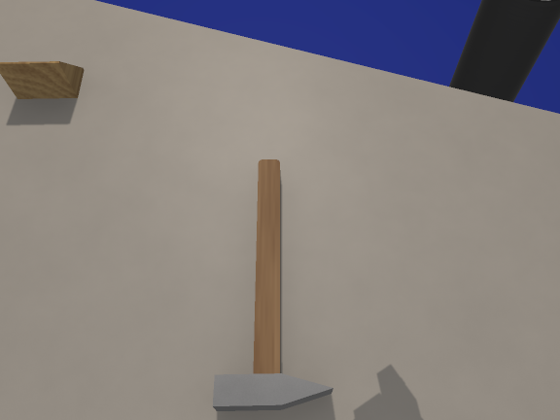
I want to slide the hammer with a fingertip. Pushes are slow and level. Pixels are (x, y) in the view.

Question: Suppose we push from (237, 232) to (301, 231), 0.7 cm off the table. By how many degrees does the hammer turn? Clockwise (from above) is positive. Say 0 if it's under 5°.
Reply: 22
